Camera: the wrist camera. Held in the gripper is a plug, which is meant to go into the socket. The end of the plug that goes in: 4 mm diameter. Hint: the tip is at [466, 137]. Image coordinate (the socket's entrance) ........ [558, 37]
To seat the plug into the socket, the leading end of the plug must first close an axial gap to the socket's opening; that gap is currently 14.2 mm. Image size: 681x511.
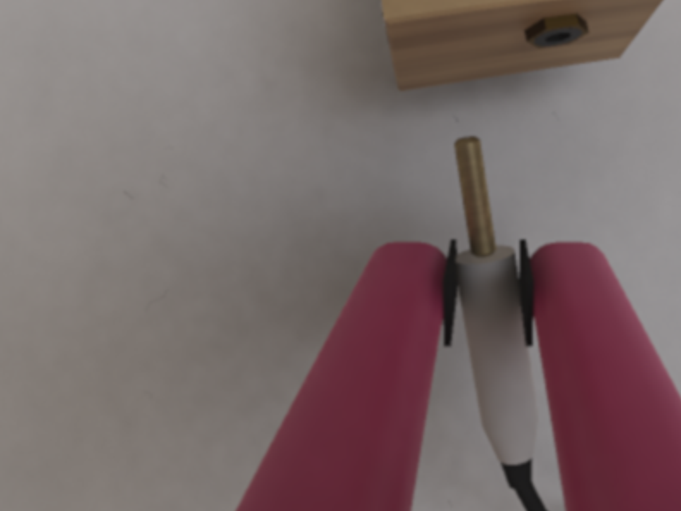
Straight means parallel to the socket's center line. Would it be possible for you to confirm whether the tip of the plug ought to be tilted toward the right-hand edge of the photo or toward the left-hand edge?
It ought to be tilted toward the left-hand edge.
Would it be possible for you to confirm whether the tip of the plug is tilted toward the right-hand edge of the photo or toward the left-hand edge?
It is tilted toward the right-hand edge.
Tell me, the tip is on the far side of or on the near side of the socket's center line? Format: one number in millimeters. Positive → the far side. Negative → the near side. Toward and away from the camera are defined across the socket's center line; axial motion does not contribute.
-5.2
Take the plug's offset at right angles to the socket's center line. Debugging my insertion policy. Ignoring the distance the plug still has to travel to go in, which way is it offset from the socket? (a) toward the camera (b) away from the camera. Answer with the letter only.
a
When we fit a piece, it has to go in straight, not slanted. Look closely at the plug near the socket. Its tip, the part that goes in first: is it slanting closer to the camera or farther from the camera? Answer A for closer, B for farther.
A
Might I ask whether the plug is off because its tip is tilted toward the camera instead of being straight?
Yes
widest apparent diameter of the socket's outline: 26 px
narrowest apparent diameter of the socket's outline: 8 px
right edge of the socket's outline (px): [571, 34]
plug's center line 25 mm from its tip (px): [490, 297]
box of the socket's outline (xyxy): [545, 32, 571, 41]
